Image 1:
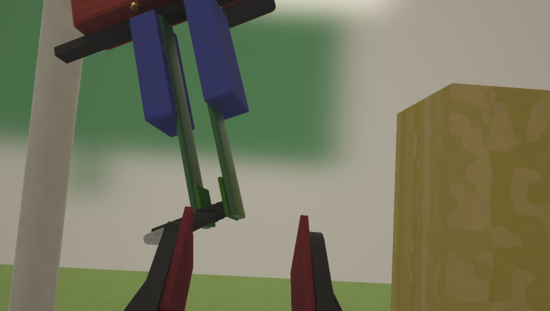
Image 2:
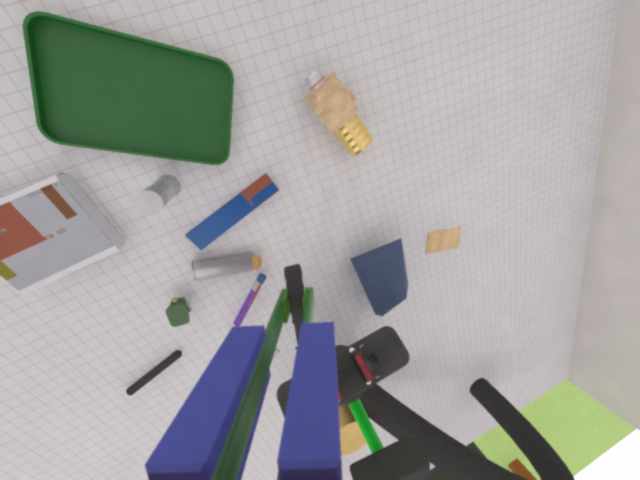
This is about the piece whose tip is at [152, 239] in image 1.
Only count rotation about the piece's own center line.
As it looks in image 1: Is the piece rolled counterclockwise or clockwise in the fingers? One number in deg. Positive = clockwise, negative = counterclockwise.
19
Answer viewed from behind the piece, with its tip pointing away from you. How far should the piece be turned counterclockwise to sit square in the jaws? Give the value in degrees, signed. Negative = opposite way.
-19
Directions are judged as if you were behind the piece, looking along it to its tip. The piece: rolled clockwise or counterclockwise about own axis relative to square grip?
counterclockwise
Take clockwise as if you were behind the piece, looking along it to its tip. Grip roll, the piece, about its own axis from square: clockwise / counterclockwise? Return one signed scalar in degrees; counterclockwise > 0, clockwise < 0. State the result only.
19
